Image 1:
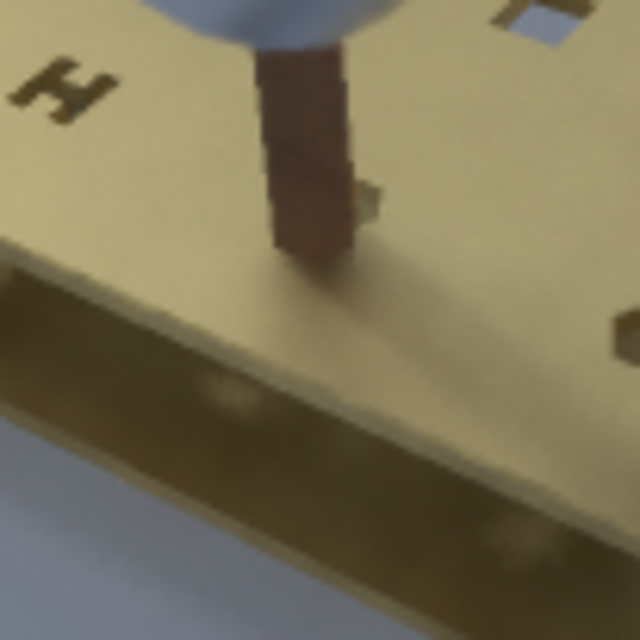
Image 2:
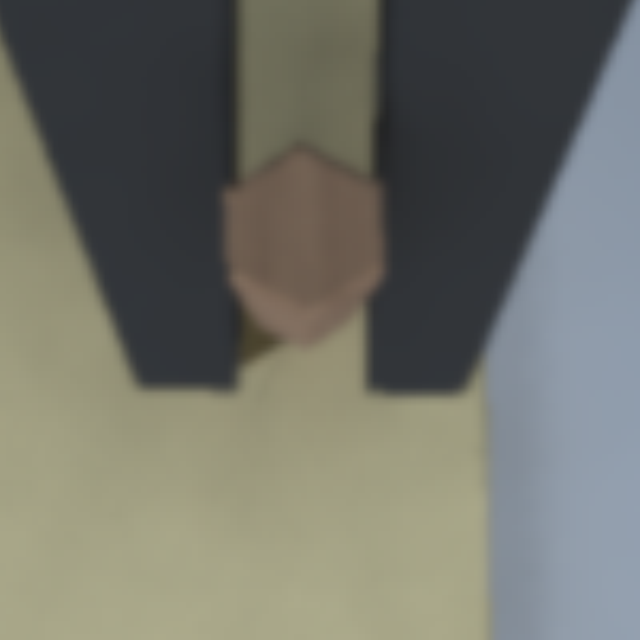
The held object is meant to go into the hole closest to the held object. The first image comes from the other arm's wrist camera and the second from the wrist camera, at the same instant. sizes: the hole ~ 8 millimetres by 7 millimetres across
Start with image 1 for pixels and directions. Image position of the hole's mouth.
[339, 203]

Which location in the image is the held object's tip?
[315, 236]

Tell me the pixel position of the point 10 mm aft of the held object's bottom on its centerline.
[307, 142]

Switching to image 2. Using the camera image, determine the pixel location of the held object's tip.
[303, 299]

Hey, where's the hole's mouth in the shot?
[241, 315]

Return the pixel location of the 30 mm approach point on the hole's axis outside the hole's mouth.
[238, 308]

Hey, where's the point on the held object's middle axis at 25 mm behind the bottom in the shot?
[304, 279]

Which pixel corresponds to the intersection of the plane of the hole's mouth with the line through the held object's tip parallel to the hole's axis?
[303, 299]

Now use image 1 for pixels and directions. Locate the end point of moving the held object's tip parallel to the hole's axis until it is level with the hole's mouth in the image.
[316, 238]

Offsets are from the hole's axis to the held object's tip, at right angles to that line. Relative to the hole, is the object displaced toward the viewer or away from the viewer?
Toward the viewer

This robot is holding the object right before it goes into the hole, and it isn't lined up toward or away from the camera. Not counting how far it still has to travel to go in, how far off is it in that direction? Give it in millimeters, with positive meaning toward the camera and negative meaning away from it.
+4.1 mm

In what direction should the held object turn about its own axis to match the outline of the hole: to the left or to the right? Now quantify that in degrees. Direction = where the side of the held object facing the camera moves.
1.6 deg left

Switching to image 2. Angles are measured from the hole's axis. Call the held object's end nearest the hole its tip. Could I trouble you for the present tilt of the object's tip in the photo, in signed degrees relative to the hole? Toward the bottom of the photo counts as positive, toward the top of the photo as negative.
+1.6°
